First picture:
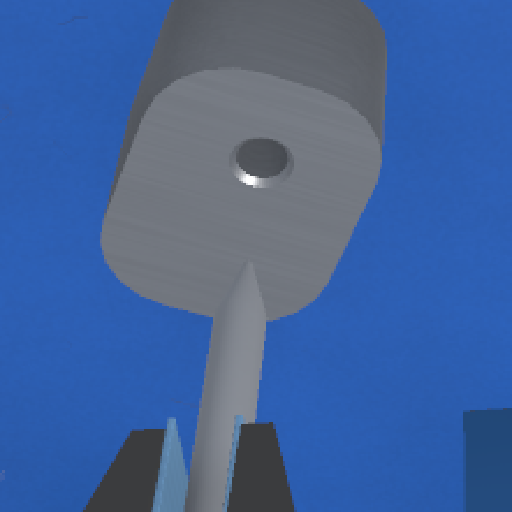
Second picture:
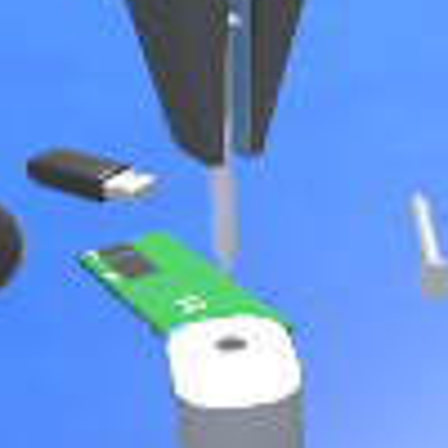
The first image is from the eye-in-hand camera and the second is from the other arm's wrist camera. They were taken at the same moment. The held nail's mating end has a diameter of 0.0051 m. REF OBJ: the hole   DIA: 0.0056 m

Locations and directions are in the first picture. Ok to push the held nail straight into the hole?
Yes. It's lined up and straight, so slide it straight in.
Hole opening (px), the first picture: [261, 162]
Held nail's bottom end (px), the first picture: [248, 263]
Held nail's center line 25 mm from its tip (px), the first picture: [220, 462]
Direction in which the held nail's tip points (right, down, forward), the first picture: [-0.05, -0.55, 0.84]
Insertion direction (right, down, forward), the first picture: [-0.05, -0.55, 0.84]
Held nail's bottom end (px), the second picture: [226, 278]
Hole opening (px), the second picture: [230, 344]
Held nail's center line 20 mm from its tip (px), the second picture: [221, 188]
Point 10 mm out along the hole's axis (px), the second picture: [227, 302]
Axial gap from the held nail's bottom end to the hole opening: 15.5 mm
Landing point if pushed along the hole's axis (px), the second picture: [231, 344]
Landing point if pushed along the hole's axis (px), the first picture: [261, 163]
